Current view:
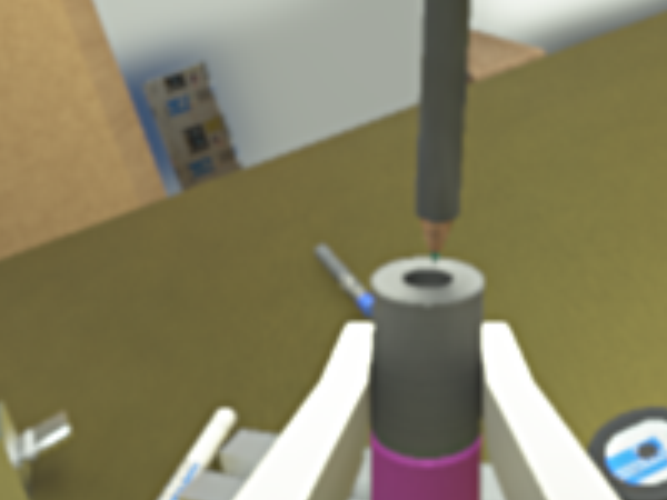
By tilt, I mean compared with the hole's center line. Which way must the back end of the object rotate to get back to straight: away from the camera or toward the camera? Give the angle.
Away from the camera, 13°
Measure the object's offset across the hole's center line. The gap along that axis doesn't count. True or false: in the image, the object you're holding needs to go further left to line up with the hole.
True
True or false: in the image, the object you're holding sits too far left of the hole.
False
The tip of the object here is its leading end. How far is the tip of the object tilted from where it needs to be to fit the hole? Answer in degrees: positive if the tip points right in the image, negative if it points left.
-2°
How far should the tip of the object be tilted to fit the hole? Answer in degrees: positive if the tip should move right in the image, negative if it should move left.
+2°
